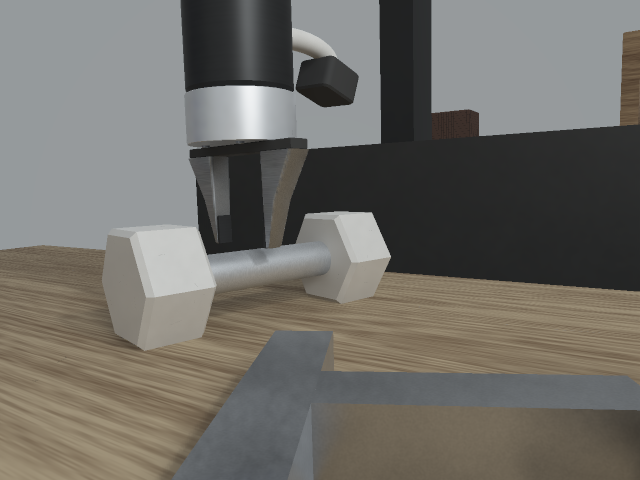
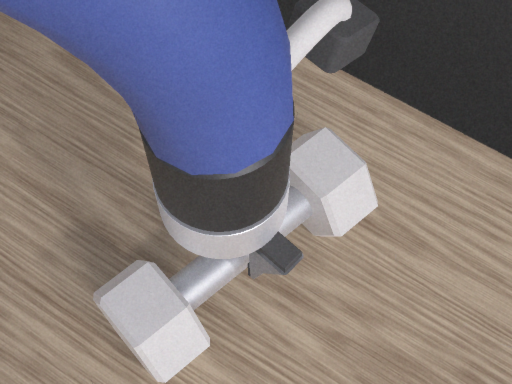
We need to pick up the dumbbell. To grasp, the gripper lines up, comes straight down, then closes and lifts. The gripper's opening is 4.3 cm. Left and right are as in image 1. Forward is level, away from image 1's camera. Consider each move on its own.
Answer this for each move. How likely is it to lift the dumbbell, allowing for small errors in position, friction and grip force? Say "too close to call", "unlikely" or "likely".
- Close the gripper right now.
unlikely
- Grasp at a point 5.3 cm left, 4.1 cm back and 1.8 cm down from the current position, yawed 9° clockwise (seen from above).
unlikely
